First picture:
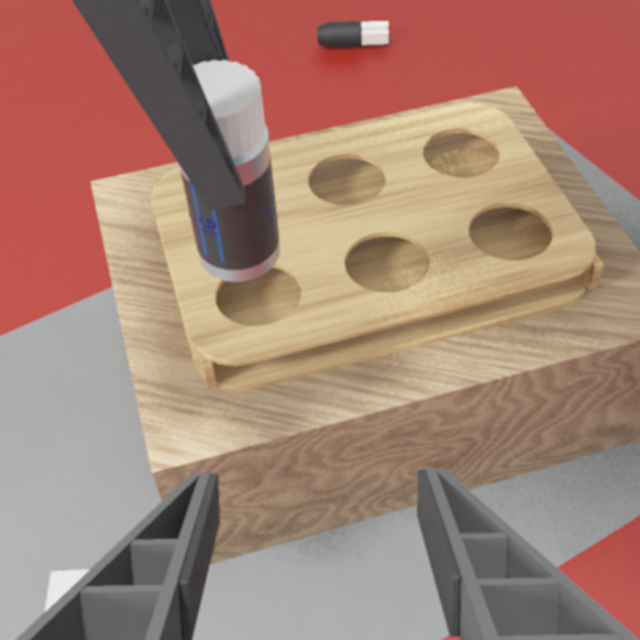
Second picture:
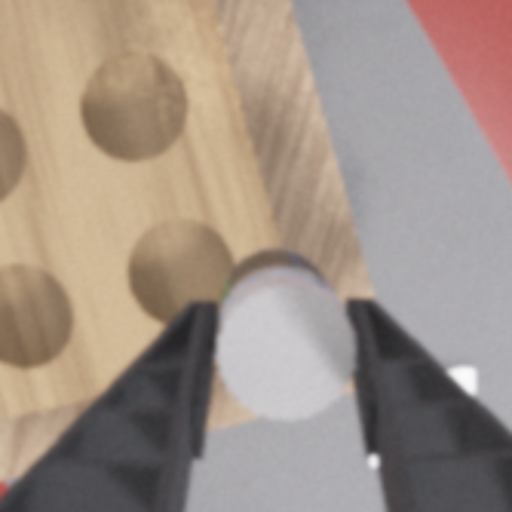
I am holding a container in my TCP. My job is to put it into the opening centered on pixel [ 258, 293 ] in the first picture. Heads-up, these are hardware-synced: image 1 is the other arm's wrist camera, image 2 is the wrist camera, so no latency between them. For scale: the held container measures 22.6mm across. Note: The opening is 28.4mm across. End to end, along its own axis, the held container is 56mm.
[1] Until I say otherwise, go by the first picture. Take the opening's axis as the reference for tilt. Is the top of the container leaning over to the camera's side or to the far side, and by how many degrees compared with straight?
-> To the camera's side, 2 degrees.

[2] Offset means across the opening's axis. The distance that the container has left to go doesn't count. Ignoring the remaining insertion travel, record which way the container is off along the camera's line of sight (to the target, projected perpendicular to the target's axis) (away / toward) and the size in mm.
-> Toward, 23.9 mm

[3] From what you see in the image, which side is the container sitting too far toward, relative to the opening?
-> The left

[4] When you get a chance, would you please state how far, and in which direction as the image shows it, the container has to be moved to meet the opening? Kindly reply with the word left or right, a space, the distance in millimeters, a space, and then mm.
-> right 3.6 mm

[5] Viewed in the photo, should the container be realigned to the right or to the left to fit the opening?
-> Right
